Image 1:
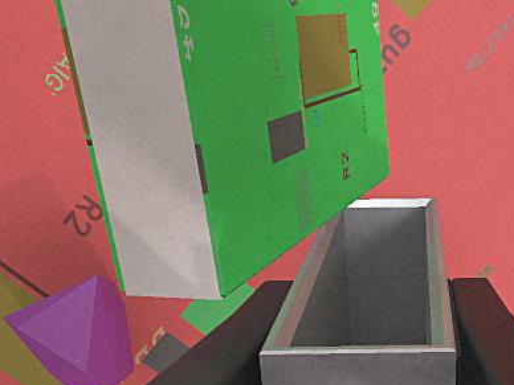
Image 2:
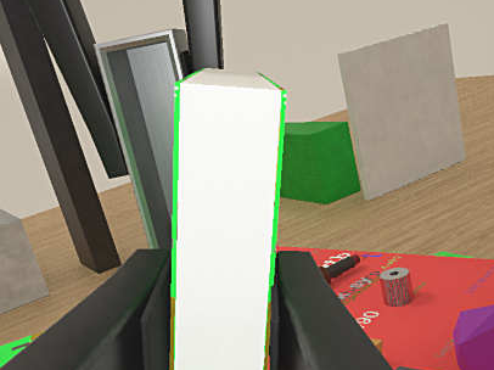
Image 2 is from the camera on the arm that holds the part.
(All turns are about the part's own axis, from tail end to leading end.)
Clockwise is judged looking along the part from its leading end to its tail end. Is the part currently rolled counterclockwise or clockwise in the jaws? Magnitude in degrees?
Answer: 3° counterclockwise

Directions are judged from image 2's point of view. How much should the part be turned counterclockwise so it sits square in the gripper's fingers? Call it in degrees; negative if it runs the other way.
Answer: 3

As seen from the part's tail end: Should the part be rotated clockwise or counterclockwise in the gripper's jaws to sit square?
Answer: Counterclockwise

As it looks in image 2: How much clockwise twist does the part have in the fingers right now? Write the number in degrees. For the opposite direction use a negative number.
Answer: 3
